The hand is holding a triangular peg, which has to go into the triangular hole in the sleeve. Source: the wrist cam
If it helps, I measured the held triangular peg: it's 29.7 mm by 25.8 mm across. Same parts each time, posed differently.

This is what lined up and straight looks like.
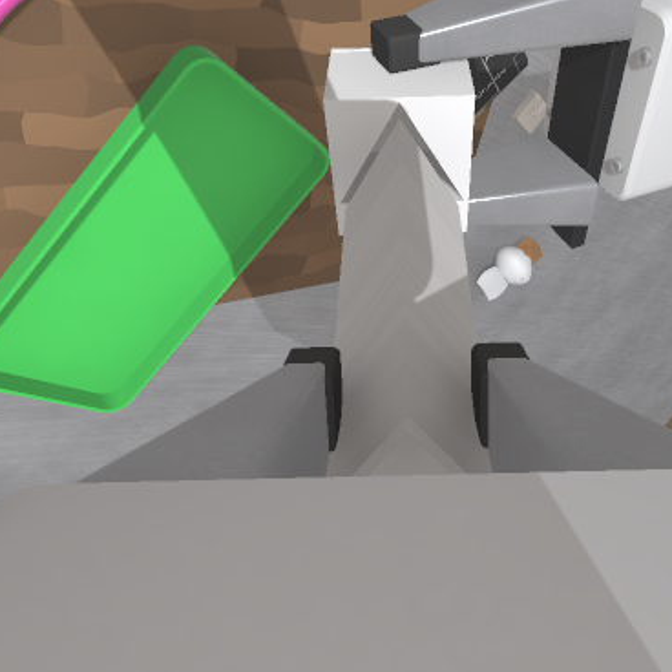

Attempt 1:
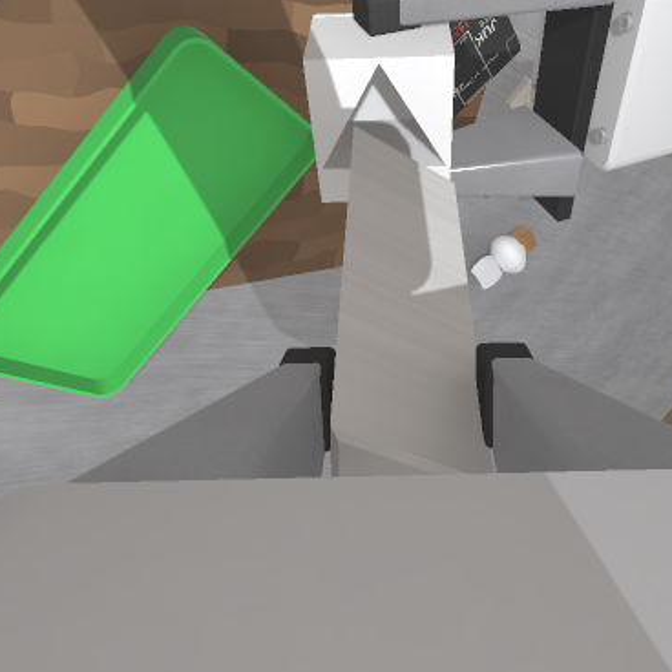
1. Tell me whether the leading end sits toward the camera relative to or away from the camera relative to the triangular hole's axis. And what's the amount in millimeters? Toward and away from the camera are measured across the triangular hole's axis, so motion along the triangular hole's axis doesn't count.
Away, 6.7 mm
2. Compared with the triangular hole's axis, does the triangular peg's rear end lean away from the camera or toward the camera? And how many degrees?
0 deg
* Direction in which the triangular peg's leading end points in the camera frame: [-0.01, -0.69, 0.72]

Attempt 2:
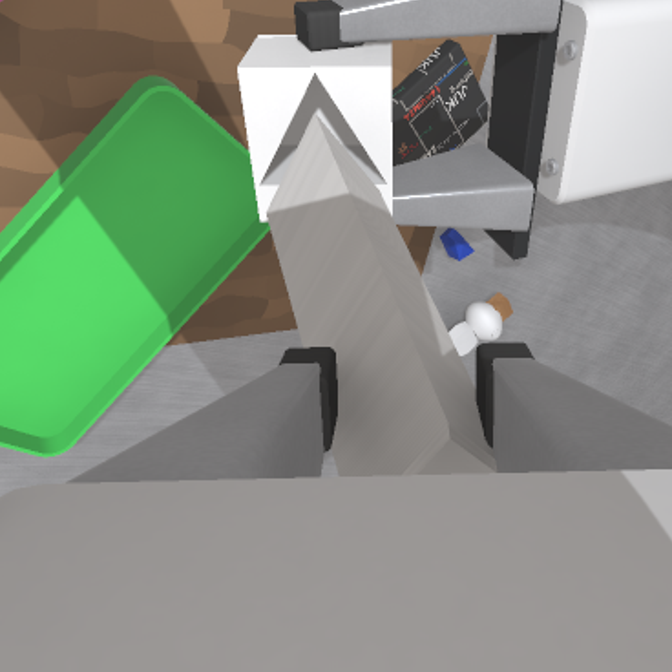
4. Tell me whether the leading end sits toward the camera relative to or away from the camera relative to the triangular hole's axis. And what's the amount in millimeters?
Away, 3.1 mm
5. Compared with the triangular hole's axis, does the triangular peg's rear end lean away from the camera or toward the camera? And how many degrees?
Away, 6 deg
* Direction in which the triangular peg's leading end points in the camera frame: [-0.31, -0.70, 0.65]

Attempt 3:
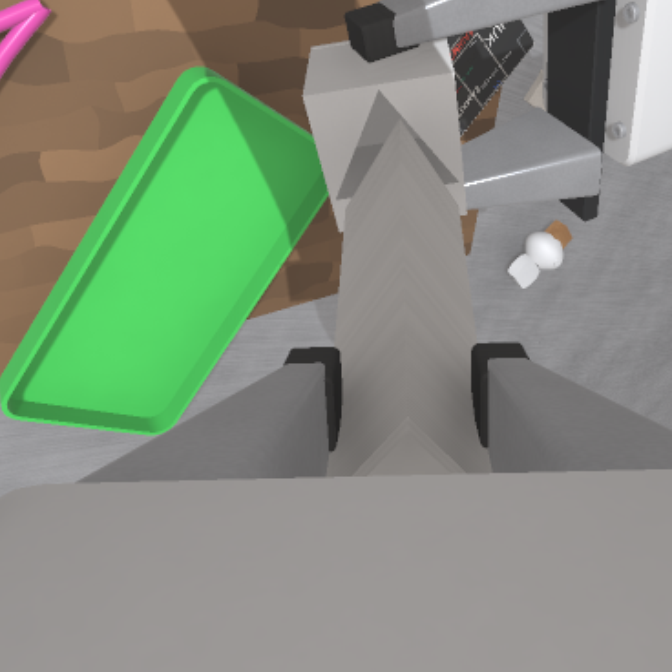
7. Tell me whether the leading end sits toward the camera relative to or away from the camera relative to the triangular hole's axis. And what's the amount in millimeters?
Away, 3.4 mm
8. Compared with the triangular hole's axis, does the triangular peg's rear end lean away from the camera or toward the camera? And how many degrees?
0 deg
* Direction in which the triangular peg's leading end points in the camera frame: [-0.01, -0.69, 0.72]

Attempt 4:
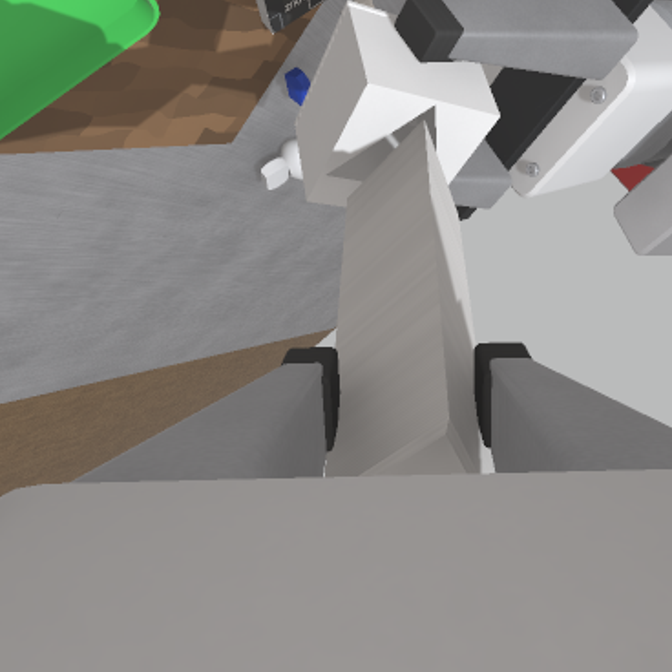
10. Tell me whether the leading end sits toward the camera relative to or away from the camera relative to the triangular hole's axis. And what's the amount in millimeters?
Away, 2.7 mm
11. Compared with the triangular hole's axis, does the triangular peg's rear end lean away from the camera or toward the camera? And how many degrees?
Toward, 18 deg
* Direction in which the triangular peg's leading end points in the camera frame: [-0.01, -0.69, 0.72]

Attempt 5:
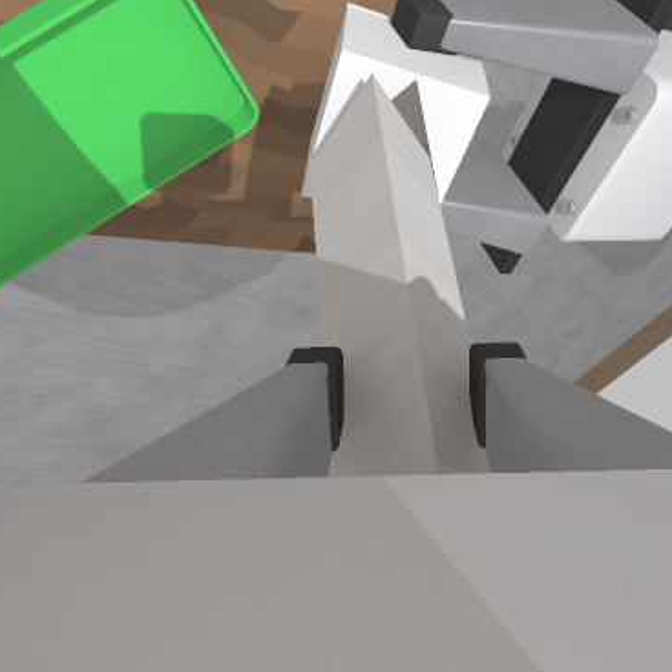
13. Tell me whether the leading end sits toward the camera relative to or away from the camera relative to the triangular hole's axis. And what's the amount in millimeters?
Toward, 6.9 mm
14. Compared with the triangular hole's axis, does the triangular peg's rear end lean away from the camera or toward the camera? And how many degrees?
Away, 13 deg
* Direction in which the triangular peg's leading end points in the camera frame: [-0.13, -0.83, 0.54]

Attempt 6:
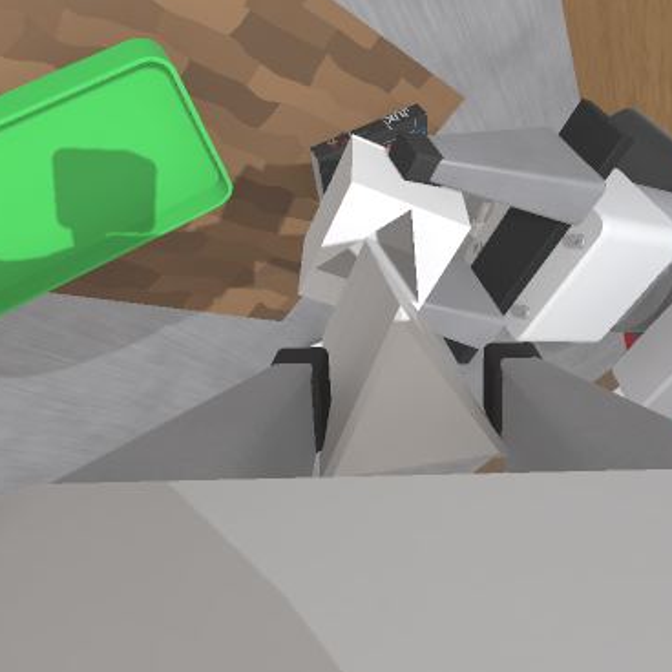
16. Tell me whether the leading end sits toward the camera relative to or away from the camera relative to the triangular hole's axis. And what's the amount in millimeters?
Away, 6.5 mm
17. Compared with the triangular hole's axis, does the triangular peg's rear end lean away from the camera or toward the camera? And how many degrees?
Toward, 27 deg
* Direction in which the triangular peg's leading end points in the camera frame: [-0.11, -0.19, 0.97]

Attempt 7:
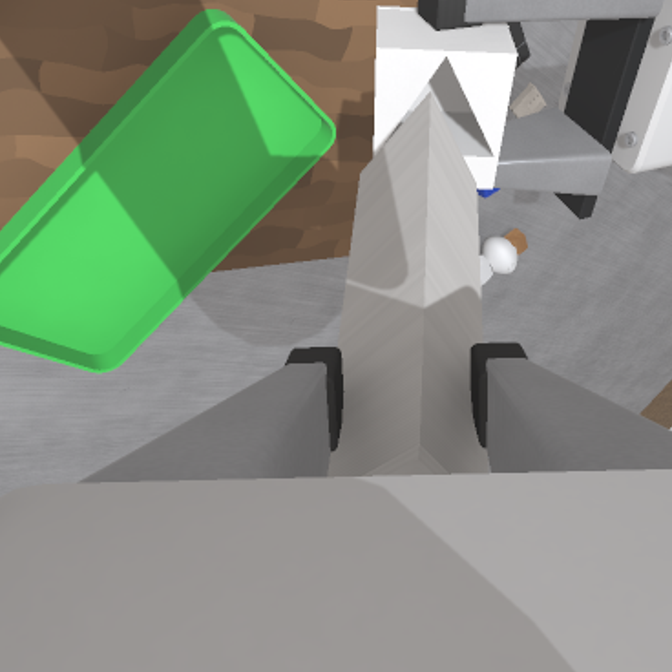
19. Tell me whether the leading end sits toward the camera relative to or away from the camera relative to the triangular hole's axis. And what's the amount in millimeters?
Toward, 5.6 mm
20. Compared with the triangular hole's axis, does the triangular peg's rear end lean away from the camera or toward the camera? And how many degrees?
Away, 7 deg
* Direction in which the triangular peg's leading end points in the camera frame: [0.05, -0.78, 0.62]
